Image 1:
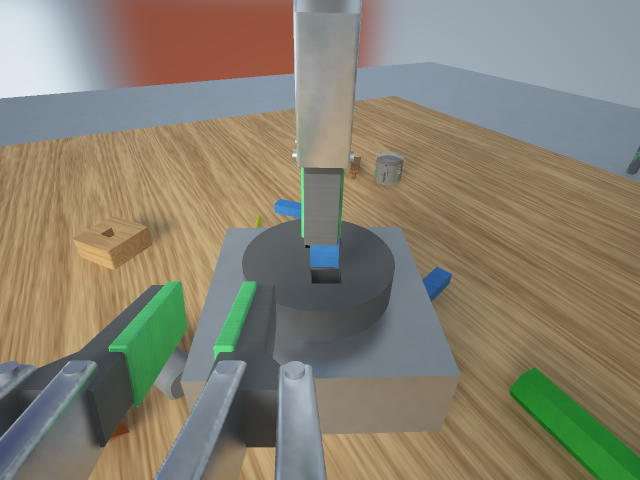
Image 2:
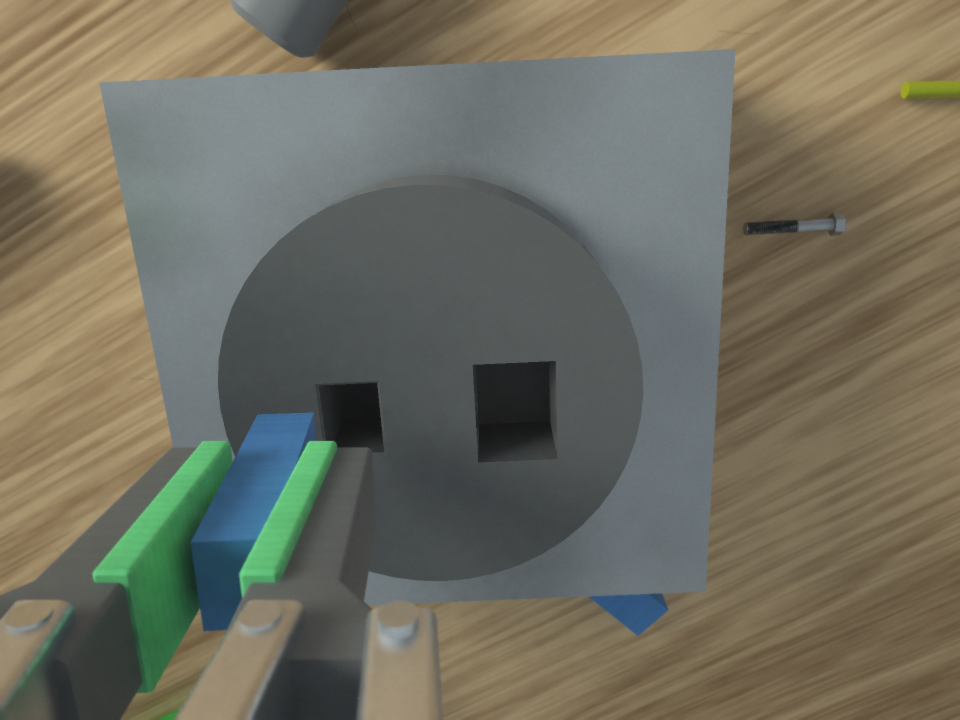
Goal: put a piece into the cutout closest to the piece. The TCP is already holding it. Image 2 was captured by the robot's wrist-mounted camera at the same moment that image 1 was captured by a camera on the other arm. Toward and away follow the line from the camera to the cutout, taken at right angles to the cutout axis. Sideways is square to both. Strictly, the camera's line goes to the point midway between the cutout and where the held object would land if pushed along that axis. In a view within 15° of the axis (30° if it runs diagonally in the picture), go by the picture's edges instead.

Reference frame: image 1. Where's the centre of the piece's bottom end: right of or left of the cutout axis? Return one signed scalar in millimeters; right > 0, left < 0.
-2

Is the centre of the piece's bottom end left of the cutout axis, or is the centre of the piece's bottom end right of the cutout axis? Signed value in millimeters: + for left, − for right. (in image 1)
+2

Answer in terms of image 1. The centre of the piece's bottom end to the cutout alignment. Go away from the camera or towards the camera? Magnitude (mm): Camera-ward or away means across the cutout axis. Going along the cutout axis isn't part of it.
Away, 10 mm

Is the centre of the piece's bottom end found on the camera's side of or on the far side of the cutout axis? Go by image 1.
Camera's side

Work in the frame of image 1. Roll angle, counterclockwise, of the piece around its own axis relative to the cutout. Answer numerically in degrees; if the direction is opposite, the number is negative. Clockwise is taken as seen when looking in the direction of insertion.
-3

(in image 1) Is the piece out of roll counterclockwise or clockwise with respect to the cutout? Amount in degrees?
Clockwise, 3°

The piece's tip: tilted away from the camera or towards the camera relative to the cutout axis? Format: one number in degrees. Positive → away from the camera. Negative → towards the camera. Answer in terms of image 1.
-5

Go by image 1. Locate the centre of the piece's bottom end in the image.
(324, 261)

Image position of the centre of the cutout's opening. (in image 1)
(326, 275)

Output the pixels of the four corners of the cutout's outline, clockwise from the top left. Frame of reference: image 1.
(311, 268), (339, 268), (341, 282), (312, 282)

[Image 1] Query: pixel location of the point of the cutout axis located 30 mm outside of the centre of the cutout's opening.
(327, 233)

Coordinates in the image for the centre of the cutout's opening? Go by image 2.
(351, 420)

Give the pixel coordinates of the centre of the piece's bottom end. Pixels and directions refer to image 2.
(288, 447)

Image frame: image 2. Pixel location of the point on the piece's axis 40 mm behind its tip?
(245, 560)

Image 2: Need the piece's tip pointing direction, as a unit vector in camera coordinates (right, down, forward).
[-0.09, -0.32, 0.94]

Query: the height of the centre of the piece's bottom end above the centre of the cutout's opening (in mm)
18 mm

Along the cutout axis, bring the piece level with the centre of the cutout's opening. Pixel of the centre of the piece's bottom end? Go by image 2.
(308, 413)

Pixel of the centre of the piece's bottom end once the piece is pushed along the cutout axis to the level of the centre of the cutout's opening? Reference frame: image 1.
(323, 286)
